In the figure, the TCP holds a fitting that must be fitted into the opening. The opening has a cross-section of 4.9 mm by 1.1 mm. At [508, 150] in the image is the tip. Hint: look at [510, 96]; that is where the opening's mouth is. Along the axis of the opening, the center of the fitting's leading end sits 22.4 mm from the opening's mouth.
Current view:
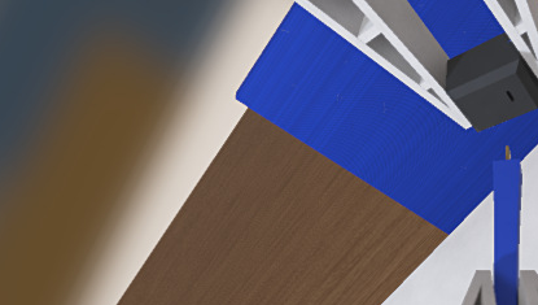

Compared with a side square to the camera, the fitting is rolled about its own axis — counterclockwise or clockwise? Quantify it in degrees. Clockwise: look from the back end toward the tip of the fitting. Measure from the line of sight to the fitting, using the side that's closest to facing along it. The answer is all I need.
7 degrees counterclockwise
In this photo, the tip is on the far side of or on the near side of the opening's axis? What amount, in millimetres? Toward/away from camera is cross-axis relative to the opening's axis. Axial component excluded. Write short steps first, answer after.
Tip at [508, 150], opening at [510, 96]
Gap along the axis ≈ 22.4 mm
Pushed straight in, it lands at [507, 91]
Its miss has a component of 4.6 px to the near side
Scale that way ≈ 2.5 px/mm
Offset = 4.6 / 2.5 = 1.8 mm
So: 1.8 mm to the near side
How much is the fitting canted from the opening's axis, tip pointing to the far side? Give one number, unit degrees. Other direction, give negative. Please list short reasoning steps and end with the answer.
Tip at [508, 150]
30 mm back along its center line: [506, 242]
If it were straight, that would be at [509, 240]
The difference has a component of 1.8 px to the far side
At about 1.93 px/mm, that's 1.8 / 1.93 = 0.9 mm
Its back end leans asin(0.9 / 30) = 2° that way, so its tip points to the near side
So: -2
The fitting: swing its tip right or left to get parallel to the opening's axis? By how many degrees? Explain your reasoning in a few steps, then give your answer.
Tip at [508, 150]
30 mm back along its center line: [506, 242]
If it were straight, that would be at [509, 240]
The difference has a component of 2.4 px left
At about 3.8 px/mm, that's 2.4 / 3.8 = 0.6 mm
Its back end leans asin(0.6 / 30) = 1° that way, so its tip points right
So: 1 degree left
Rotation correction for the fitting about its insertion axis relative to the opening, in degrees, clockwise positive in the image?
-20
